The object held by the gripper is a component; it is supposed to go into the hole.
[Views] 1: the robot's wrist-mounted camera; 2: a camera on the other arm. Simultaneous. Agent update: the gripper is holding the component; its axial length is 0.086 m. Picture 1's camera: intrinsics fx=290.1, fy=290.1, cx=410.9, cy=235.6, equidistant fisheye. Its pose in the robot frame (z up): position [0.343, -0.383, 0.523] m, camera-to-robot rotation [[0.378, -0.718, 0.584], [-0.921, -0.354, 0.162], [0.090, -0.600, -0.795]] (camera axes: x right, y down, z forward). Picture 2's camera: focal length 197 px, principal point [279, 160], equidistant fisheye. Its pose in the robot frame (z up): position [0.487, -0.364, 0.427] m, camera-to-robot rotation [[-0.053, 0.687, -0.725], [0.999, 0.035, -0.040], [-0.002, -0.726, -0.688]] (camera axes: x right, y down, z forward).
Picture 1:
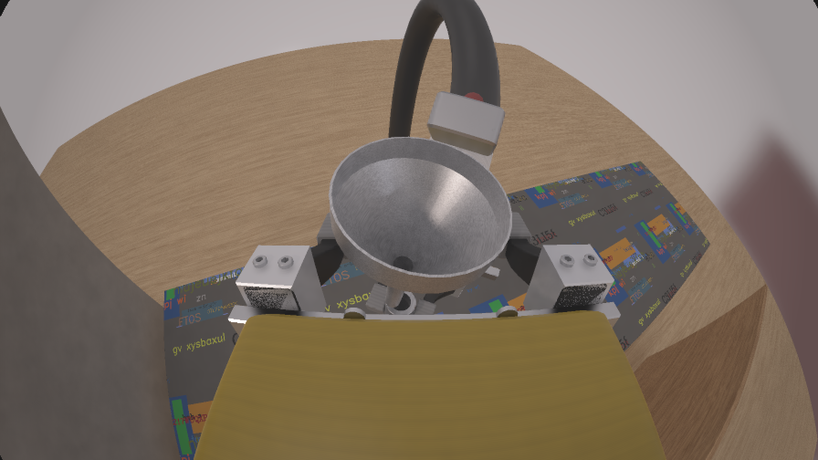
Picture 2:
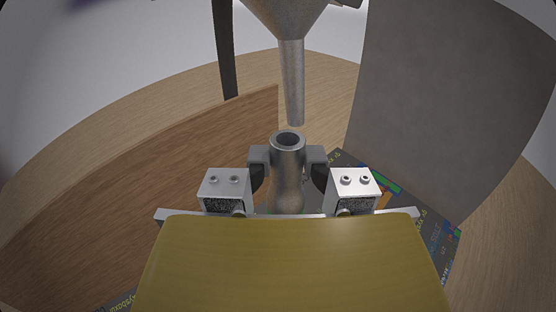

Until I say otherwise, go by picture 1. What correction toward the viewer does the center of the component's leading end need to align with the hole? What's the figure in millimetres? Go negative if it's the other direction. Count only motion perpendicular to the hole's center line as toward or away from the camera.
-3
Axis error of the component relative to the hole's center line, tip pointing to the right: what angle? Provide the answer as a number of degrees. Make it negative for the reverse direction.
-5
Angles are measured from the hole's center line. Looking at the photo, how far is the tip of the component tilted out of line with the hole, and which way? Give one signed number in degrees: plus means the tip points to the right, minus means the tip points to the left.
-5°
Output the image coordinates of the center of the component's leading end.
[392, 300]
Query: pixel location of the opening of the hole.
[400, 301]
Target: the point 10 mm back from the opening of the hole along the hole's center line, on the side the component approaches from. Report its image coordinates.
[401, 294]
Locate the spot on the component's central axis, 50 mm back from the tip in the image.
[406, 253]
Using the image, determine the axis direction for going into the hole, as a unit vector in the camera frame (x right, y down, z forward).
[-0.08, 0.58, 0.81]
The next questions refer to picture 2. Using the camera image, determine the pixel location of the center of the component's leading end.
[295, 122]
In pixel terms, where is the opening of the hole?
[287, 138]
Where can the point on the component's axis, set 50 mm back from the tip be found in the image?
[288, 15]
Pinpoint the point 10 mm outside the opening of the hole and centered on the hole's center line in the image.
[288, 121]
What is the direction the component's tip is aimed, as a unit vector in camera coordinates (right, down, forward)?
[0.09, 0.72, 0.69]
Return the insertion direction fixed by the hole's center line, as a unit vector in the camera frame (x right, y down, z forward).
[0.00, 0.74, 0.67]
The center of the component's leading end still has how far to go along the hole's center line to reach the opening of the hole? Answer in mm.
7 mm
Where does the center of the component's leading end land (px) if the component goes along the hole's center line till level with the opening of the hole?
[295, 134]
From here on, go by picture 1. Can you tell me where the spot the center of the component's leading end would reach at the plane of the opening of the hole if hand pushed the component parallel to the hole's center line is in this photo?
[392, 305]
